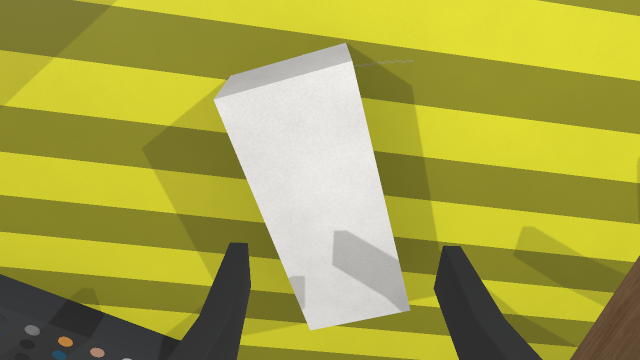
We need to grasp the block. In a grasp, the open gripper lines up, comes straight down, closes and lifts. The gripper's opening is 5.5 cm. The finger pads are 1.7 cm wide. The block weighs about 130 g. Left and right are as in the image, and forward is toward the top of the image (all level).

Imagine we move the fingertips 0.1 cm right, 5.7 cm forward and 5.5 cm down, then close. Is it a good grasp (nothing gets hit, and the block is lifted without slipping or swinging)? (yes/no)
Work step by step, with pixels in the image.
Open fingertips: [260, 27] and [421, 31]
Their height above the table: 1.0 cm
Way in: clear.
The fingers overlap it by 2.0 cm from their tips.
They meet a corner or a slope.
That's too steep for friction to hold.
Answer: no
